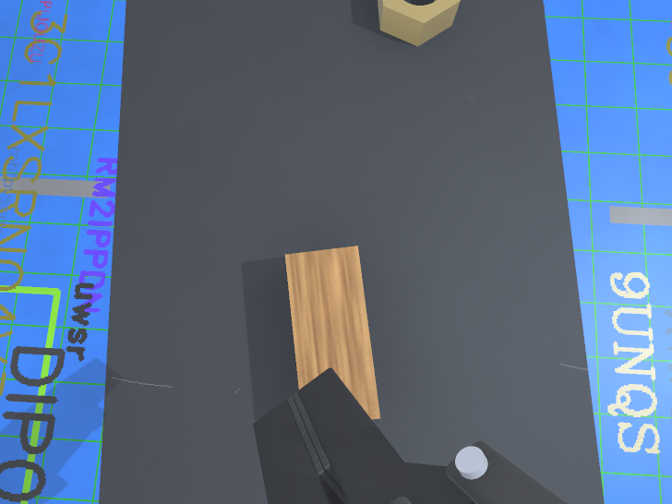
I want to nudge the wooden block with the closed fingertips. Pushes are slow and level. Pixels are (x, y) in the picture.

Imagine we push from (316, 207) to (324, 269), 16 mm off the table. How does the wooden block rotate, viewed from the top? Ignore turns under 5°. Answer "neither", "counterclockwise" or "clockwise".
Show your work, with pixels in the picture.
In the picture, it goes mostly down.
The center of mass is at (331, 334).
The push's line passes through the center of mass.
Pushing down, through the center of mass, slides it with almost no turn.
Answer: neither
